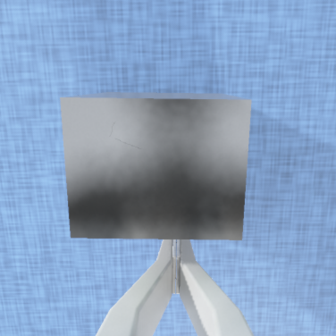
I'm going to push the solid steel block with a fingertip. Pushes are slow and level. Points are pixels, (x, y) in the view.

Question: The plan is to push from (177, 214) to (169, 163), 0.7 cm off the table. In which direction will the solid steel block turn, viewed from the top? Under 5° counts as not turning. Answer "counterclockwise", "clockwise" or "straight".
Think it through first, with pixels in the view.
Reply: In the view, it goes mostly up.
The center of mass is at (161, 151). Projected to the push's height, it's at (164, 140).
The push's line passes through the center of mass.
Pushing up, through the center of mass, slides it with almost no turn.
Answer: straight
